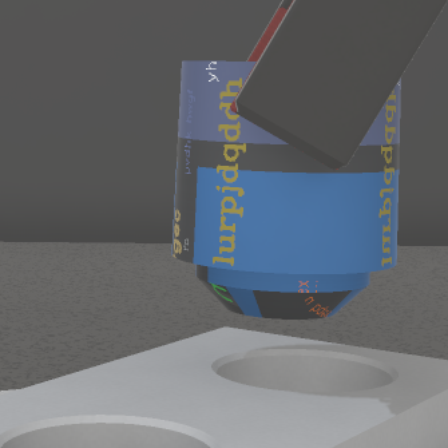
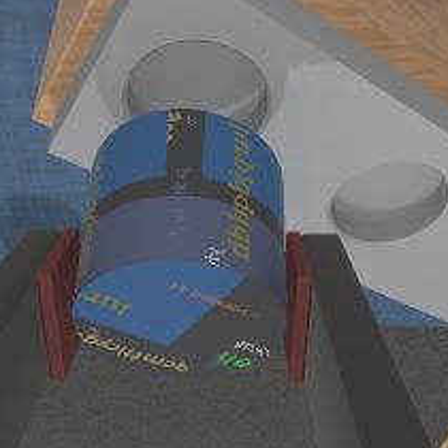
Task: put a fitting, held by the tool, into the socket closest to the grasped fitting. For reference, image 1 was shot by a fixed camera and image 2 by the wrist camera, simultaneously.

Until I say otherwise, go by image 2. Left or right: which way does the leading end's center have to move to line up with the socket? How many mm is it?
1.4 mm right

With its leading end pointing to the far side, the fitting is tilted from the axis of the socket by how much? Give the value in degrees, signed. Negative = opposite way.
1

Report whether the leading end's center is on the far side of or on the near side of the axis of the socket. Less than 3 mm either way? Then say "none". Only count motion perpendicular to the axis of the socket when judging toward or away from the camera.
far side

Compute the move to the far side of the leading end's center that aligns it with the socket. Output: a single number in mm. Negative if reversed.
-4.3

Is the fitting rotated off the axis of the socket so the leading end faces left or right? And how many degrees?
1° right
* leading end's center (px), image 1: (280, 309)
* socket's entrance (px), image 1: (303, 369)
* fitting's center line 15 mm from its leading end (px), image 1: (283, 226)
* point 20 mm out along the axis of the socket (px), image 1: (306, 258)
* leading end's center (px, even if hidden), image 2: (189, 156)
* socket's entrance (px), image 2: (197, 107)
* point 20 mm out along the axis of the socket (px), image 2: (196, 173)
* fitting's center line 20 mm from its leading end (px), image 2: (186, 225)
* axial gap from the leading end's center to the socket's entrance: 10.5 mm
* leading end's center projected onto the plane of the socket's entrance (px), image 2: (190, 123)
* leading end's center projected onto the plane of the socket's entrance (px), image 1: (279, 366)
